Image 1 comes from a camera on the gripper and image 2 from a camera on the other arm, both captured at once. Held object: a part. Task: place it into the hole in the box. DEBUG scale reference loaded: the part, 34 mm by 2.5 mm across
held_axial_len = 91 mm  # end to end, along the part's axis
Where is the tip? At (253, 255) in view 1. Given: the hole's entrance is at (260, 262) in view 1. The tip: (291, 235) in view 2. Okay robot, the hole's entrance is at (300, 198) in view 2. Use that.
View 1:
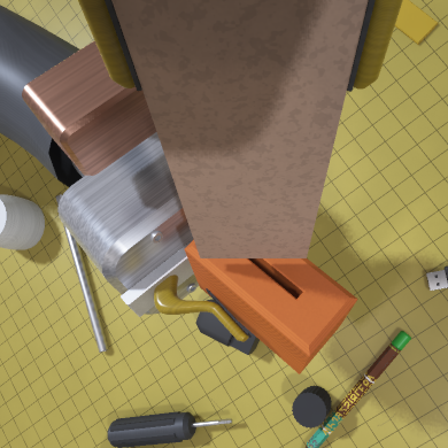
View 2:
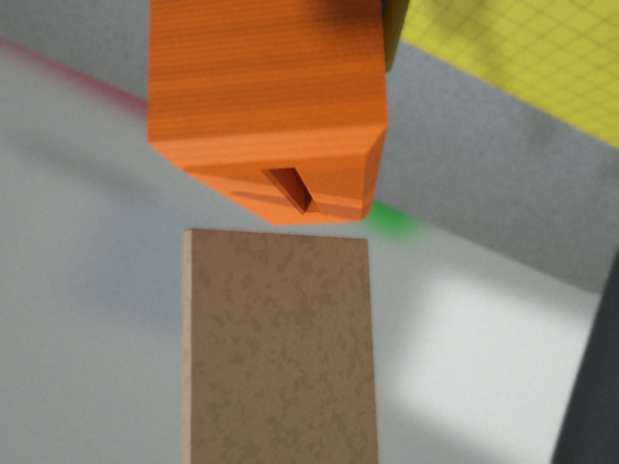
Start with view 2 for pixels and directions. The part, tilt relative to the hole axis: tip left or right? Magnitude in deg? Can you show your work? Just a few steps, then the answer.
Tip at (291, 235)
30 mm back along its center line: (296, 437)
If it were straight, that would be at (296, 437)
The difference has a component of 0.0 px left
At about 6.78 px/mm, that's 0.0 / 6.78 = 0.0 mm
Its tail end leans asin(0.0 / 30) = 0° that way
Answer: 0°
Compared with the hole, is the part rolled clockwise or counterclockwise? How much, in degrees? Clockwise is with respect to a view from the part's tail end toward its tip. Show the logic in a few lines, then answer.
Across its tip, its midline runs from (187, 229) to (362, 239)
Matched to the hole, that would run from (265, 220) to (305, 243)
So it's rolled about 41° counterclockwise
Answer: Counterclockwise, 41°
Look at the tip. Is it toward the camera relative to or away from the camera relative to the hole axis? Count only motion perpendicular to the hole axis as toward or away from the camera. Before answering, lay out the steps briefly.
View 2: tip at (291, 235), hole at (300, 198)
View 1: tip at (253, 255), hole at (260, 262)
Let g be the gap along the axis, d the offset away from view 2's camera, and s the offset to the right in view 2
s ≈ -1.6 mm
In view 2 it looks 5.7 mm out along the axis: 0.98 g + 0.2 d = 5.7
In view 1 it looks 2.3 mm out along the axis: 0.37 g - 0.72 d + 0.58 s = 2.3
Solving: g = 6.1 mm, d = -1.4 mm
Answer: Toward
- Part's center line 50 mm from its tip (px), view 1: (248, 165)
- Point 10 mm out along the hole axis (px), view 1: (260, 250)
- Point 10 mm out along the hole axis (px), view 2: (302, 260)
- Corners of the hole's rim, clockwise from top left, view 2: (265, 170), (293, 168), (321, 214), (305, 215)
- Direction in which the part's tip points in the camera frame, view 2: [-0.03, -0.99, 0.11]
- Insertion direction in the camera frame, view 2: [-0.03, -0.99, 0.11]
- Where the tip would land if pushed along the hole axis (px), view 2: (290, 197)
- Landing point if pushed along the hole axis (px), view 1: (253, 262)
